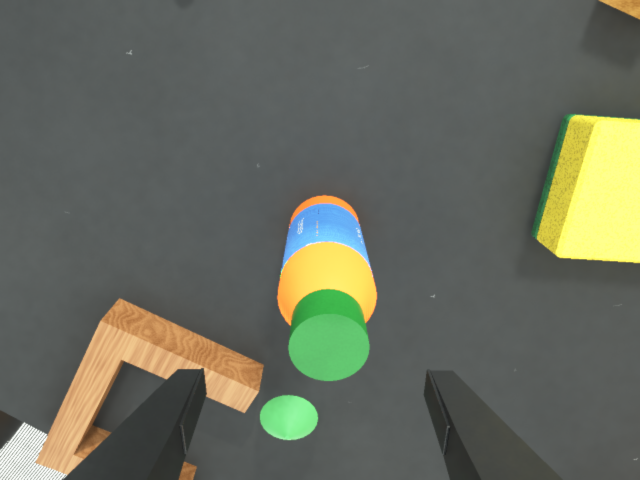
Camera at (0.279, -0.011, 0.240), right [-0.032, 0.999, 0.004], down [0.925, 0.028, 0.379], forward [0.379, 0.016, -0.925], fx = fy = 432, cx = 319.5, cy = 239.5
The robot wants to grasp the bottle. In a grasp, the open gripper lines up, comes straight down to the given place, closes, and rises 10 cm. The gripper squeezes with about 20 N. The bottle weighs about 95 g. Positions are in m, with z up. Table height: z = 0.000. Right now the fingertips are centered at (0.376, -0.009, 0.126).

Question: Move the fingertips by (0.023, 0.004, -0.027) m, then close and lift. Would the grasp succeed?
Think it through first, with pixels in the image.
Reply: Open fingertips: (235, 380) and (412, 381)
Their height above the table: 0.099 m
Way in: clear.
Between the pads: nothing. They close 0.009 m to the side of it.
Answer: No.

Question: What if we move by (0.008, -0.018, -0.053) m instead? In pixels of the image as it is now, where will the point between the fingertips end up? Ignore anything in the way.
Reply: (275, 314)

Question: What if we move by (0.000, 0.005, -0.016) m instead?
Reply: (330, 351)

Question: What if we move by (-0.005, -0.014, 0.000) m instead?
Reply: (272, 367)

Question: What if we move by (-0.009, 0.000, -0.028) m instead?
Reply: (316, 312)

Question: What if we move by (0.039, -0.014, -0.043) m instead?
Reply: (283, 384)

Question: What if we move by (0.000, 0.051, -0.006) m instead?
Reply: (464, 373)

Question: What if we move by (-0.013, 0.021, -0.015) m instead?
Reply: (378, 323)

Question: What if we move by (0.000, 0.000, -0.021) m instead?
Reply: (315, 342)
